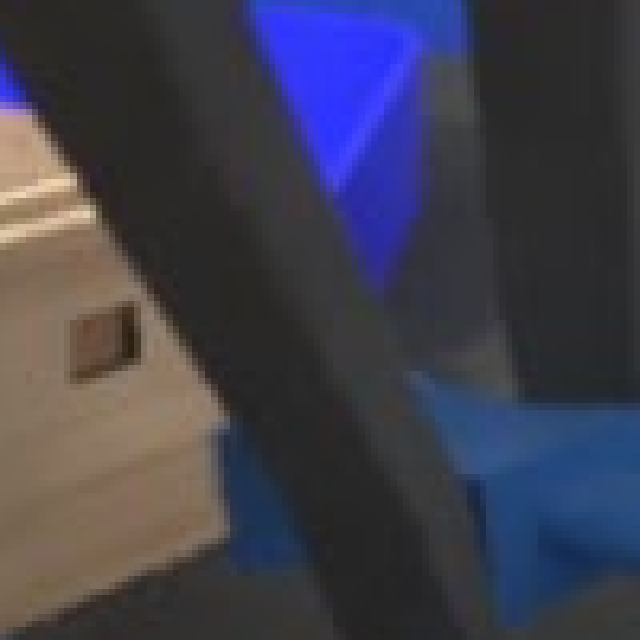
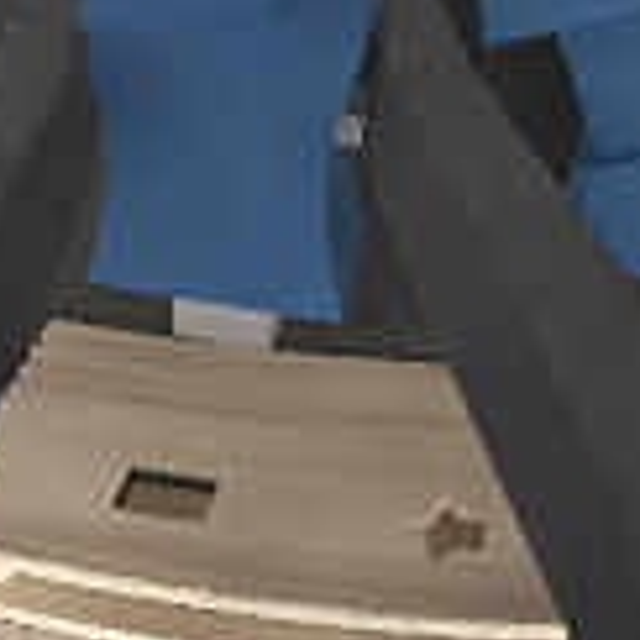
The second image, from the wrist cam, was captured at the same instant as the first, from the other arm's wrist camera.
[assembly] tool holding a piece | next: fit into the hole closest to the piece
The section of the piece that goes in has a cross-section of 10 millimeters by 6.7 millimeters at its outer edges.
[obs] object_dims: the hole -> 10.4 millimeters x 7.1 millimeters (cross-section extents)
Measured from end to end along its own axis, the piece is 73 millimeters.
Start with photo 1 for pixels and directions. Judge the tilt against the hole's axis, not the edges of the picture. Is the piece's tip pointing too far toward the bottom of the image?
Yes
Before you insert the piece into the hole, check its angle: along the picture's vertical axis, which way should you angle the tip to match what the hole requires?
Up
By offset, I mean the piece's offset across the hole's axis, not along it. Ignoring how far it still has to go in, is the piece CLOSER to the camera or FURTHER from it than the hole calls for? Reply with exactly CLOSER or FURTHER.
CLOSER
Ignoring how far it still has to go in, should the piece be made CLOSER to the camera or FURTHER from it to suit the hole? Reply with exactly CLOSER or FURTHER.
FURTHER
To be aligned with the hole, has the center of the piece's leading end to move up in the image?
Yes
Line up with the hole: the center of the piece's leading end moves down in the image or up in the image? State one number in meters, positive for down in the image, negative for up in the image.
-0.0065
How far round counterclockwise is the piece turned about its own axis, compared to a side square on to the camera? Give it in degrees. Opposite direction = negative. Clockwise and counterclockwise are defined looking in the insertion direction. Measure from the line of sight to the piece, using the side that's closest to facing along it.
+23
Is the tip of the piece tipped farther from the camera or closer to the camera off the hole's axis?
Farther
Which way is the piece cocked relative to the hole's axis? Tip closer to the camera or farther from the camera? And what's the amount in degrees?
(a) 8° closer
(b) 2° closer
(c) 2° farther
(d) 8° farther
d
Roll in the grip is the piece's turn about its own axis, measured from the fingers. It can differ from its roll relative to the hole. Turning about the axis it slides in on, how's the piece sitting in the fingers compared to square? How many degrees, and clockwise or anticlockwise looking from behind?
13 degrees clockwise
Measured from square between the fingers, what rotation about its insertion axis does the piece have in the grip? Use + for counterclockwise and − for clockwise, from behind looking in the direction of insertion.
-13°
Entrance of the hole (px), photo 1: (105, 342)
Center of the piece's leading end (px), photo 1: (243, 451)
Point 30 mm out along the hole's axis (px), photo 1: (328, 408)
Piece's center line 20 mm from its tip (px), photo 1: (391, 478)
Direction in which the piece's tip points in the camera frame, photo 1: [-0.80, -0.19, 0.57]
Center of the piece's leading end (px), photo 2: (229, 321)
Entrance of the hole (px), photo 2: (166, 495)
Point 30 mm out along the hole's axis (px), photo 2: (143, 299)
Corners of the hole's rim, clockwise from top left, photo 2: (130, 467), (220, 481), (203, 523), (110, 508)
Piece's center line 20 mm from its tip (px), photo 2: (229, 186)
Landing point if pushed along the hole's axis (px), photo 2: (242, 484)
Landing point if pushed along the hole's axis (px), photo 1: (54, 392)
